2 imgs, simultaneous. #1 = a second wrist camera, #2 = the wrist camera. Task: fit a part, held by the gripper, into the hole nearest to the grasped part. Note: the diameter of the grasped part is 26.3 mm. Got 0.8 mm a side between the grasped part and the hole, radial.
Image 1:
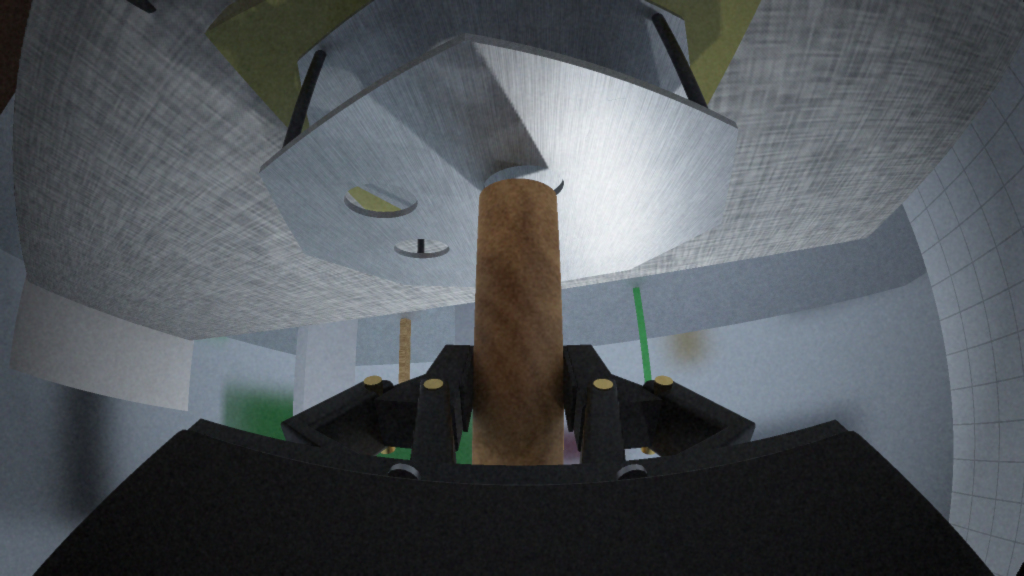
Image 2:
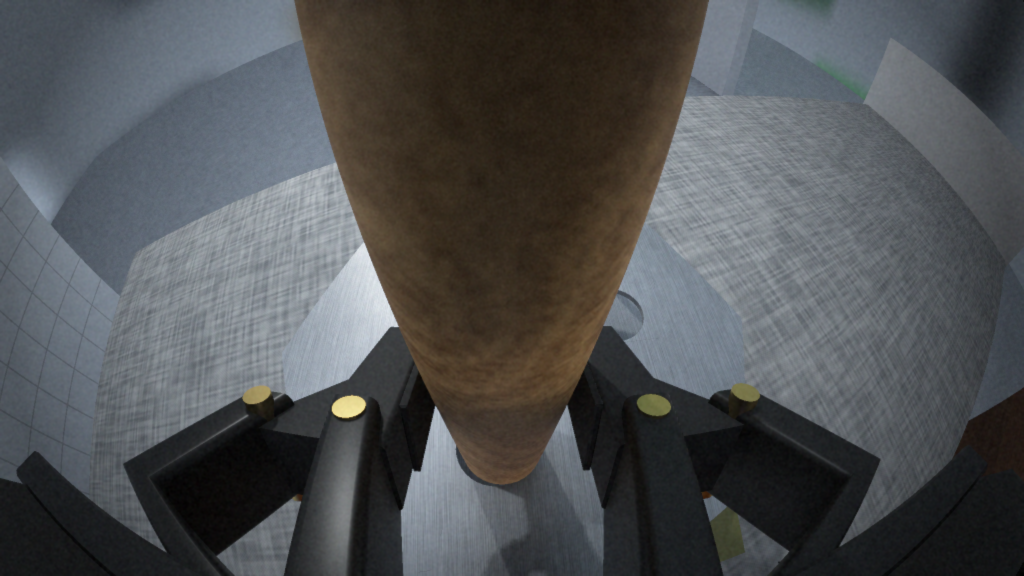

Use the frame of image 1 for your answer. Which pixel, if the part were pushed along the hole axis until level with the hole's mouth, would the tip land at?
(517, 186)

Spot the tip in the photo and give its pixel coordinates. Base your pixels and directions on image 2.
(501, 446)

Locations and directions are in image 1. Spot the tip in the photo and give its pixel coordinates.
(518, 199)

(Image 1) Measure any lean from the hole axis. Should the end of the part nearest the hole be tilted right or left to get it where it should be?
left

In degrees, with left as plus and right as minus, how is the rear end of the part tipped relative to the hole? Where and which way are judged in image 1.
+3°

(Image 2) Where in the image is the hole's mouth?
(495, 447)

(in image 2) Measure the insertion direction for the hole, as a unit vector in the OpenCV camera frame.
[0.04, 0.65, 0.75]

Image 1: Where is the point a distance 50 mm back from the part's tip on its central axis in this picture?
(518, 349)

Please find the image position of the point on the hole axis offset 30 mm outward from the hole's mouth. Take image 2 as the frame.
(487, 419)

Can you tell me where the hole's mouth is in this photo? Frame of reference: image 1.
(523, 187)

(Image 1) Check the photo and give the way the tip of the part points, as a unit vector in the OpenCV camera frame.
[0.01, -0.95, 0.30]

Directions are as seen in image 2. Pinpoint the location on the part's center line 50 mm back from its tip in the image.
(501, 393)

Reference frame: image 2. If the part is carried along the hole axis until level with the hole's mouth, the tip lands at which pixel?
(502, 449)

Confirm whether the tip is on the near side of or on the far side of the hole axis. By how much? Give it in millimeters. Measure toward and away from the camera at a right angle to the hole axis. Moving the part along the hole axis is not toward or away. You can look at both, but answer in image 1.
Near side, 1.0 mm

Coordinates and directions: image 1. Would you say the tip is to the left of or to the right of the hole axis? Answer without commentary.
Left

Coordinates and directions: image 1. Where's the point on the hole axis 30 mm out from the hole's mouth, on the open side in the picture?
(529, 270)

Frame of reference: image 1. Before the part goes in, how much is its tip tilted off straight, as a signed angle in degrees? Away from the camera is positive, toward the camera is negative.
+3°

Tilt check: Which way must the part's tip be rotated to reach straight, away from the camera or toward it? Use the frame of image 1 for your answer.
The tip must be rotated 3° toward the camera.

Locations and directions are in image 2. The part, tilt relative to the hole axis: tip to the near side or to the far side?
Far side
